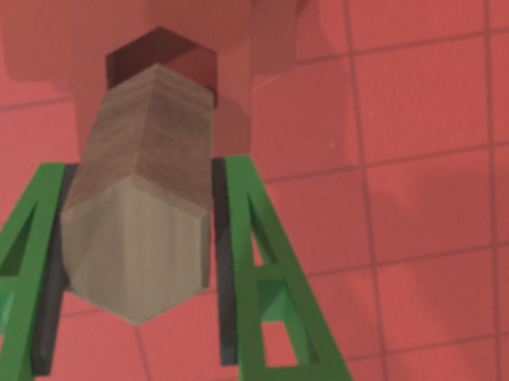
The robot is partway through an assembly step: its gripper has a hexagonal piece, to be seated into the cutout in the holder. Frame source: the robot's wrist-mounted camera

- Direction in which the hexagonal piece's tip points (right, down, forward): [-0.05, -0.22, 0.97]
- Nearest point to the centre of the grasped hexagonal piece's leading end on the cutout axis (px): (161, 111)
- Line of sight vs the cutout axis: 31°
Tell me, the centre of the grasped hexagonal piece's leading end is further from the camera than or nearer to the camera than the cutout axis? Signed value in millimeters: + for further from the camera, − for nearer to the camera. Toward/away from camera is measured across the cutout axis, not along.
1.8
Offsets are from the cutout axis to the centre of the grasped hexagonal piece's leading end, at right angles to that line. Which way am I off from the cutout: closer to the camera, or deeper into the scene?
Deeper into the scene.
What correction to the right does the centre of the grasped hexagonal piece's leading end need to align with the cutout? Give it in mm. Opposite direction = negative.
0.2
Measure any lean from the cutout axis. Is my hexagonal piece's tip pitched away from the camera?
Yes.
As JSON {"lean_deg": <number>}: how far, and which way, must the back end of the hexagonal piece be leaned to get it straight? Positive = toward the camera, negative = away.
{"lean_deg": -12}
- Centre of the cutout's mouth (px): (162, 82)
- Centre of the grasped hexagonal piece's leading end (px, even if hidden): (159, 119)
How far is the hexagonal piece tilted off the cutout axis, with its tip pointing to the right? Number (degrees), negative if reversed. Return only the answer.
3
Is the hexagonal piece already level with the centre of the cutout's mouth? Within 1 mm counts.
No
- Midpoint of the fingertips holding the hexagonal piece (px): (146, 169)
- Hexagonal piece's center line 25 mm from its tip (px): (149, 175)
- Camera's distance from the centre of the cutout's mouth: 19.0 cm
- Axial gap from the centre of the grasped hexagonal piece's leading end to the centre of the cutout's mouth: 10.9 mm
